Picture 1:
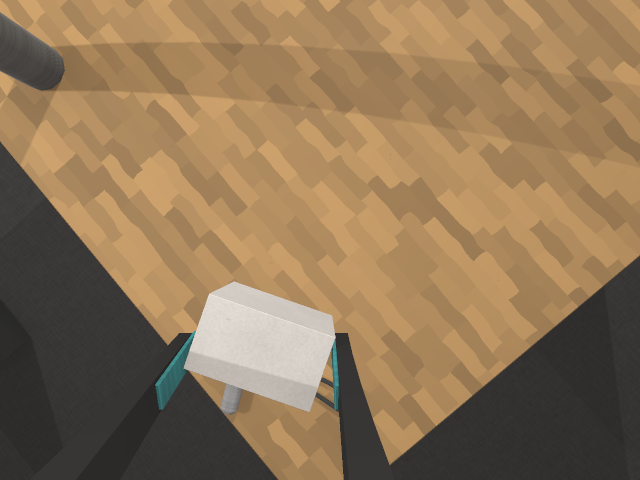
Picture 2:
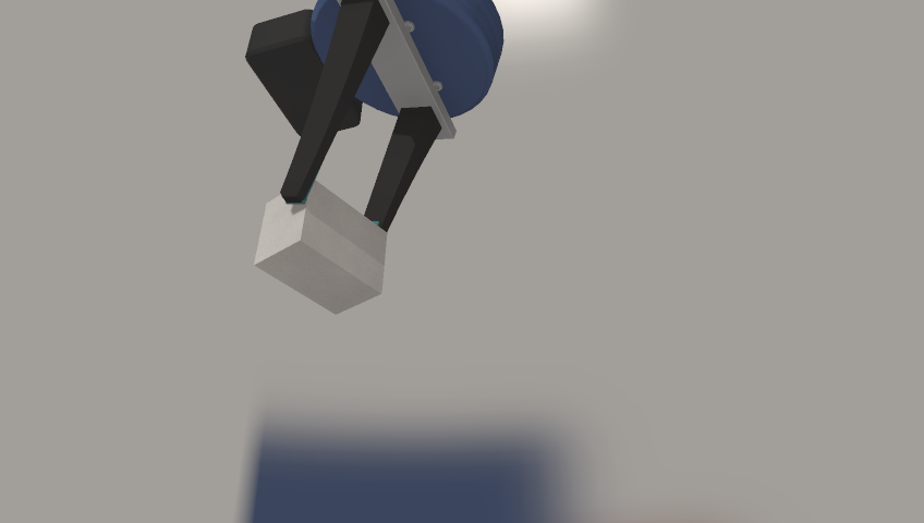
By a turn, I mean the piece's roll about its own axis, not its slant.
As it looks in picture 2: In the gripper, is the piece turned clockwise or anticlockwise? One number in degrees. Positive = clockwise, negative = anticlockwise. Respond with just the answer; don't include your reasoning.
-19

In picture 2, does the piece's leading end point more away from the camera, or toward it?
Toward
